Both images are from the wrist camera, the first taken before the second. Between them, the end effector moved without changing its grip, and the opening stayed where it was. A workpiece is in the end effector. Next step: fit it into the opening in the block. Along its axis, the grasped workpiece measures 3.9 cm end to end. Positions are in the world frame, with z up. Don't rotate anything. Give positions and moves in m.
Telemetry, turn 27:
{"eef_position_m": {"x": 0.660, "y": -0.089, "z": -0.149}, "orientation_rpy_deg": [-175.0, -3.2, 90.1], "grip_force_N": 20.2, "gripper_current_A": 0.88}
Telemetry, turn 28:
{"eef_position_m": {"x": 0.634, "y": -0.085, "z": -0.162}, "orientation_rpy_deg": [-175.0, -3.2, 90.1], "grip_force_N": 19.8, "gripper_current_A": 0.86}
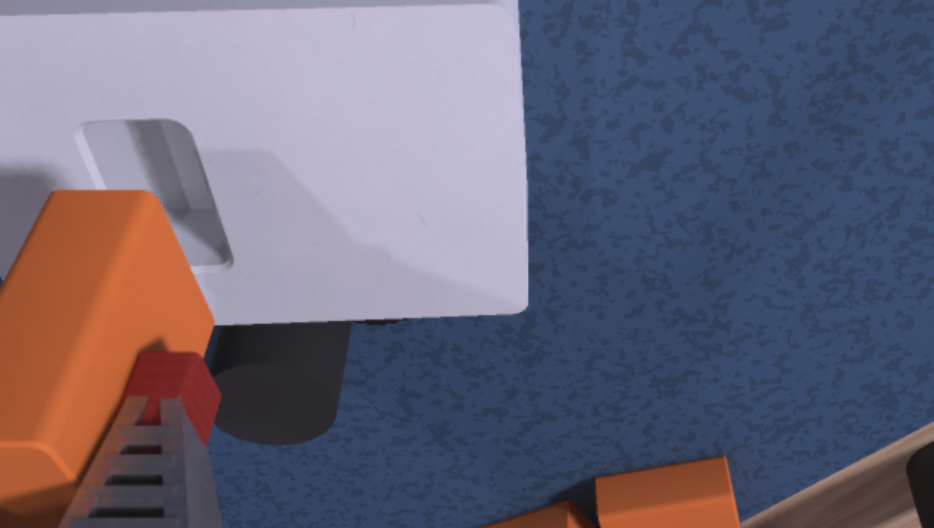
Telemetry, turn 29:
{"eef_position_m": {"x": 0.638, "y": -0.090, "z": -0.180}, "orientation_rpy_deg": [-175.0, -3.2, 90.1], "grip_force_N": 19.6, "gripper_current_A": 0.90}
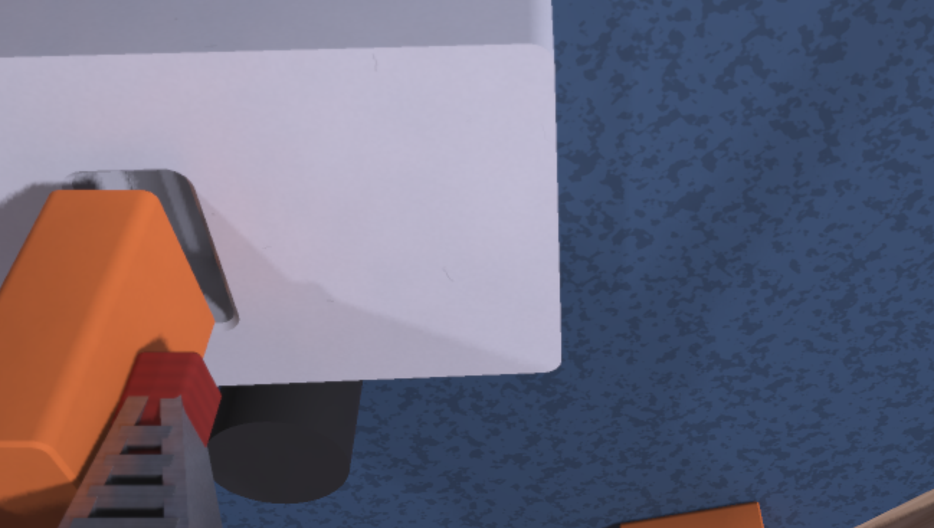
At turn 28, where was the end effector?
{"x": 0.634, "y": -0.085, "z": -0.162}
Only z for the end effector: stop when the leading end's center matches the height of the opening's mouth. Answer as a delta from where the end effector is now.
{"x": 0.000, "y": 0.000, "z": -0.004}
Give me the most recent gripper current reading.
0.90 A
